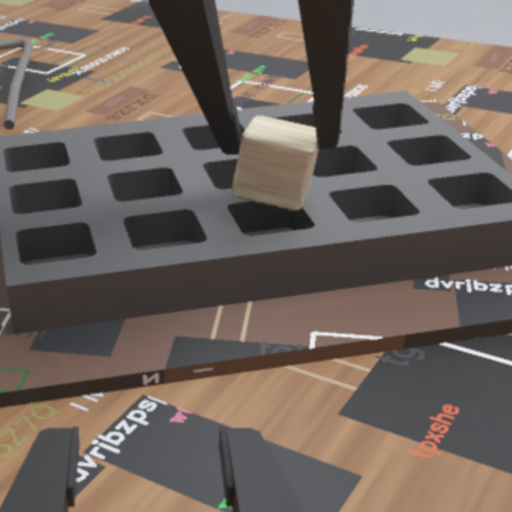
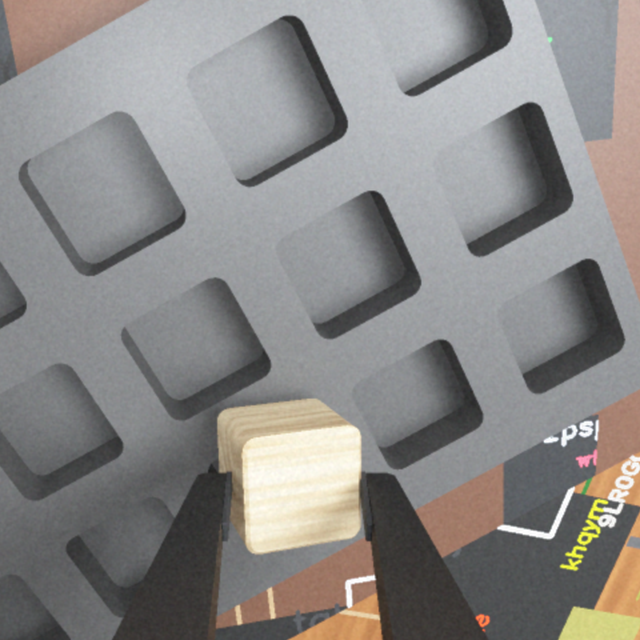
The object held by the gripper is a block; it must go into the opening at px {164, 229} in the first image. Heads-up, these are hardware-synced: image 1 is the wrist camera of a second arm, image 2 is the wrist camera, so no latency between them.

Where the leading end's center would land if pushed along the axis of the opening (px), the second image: (269, 446)
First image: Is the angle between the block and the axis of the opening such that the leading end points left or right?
Left
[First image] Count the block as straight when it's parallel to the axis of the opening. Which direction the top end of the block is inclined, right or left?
It is inclined to the right.
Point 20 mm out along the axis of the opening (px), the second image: (136, 609)
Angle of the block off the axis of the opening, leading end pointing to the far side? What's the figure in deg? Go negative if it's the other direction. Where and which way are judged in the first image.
-3
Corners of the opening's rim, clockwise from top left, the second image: (60, 544), (156, 491), (211, 572), (119, 622)
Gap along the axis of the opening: 4.5 mm
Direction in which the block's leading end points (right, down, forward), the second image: [-0.31, -0.24, 0.92]
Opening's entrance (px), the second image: (137, 558)
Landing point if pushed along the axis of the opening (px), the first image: (269, 203)
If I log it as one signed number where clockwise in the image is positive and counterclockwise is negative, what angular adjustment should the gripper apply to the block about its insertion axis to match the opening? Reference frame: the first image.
-27°
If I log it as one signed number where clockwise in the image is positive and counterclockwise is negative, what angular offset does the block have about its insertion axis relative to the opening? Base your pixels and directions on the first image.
27°
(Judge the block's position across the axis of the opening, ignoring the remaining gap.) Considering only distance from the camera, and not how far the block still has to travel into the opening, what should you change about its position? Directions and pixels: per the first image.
Move it closer to the camera
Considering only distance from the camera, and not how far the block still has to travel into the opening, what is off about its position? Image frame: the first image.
It is too far from the camera
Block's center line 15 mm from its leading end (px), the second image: (292, 477)
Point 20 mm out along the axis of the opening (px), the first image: (162, 176)
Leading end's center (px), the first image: (270, 192)
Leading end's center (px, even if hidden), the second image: (271, 454)
